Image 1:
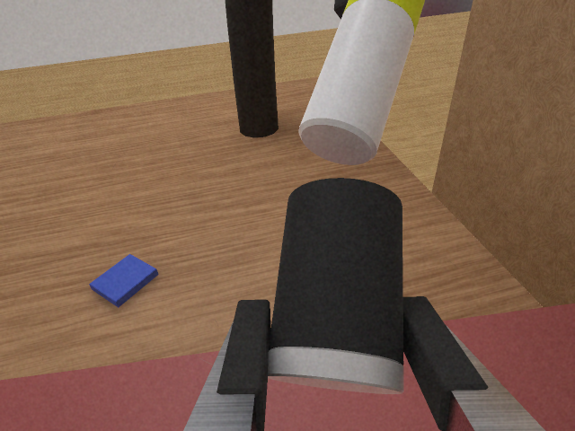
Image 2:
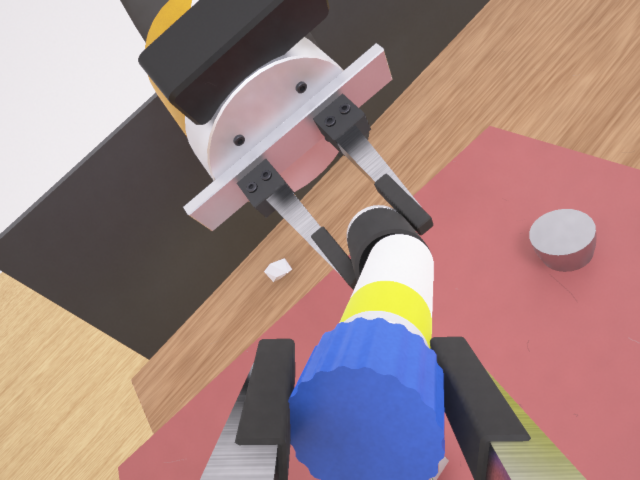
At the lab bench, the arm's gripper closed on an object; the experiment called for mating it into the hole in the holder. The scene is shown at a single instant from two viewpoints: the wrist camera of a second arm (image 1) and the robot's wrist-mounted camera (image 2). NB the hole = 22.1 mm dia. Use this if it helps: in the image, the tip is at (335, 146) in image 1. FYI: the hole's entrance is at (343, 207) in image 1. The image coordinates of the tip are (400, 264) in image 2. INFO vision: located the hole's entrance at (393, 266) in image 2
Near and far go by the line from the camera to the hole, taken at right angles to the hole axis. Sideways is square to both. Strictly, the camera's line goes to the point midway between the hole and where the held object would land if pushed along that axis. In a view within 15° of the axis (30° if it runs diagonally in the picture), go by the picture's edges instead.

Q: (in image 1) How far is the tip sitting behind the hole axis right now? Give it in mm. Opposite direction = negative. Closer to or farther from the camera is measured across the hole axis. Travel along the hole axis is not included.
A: -4.7
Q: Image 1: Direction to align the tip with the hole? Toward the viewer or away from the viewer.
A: away
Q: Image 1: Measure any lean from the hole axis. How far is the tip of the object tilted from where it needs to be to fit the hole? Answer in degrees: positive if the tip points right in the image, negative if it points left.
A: -13°
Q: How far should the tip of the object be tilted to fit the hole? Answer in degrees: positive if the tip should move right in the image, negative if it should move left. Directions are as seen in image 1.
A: +13°
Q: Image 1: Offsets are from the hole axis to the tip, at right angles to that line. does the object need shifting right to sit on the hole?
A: yes
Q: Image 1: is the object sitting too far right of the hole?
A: no
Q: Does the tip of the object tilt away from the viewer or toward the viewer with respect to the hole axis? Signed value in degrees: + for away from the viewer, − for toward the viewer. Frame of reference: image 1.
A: +7
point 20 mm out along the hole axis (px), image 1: (348, 134)
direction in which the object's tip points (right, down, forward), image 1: [-0.33, 0.90, -0.28]
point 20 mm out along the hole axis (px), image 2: (406, 291)
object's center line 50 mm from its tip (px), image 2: (378, 360)
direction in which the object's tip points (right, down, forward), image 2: [0.25, -0.30, 0.92]
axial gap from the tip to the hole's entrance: 13.0 mm
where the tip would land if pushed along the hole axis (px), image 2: (392, 250)
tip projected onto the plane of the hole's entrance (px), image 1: (331, 196)
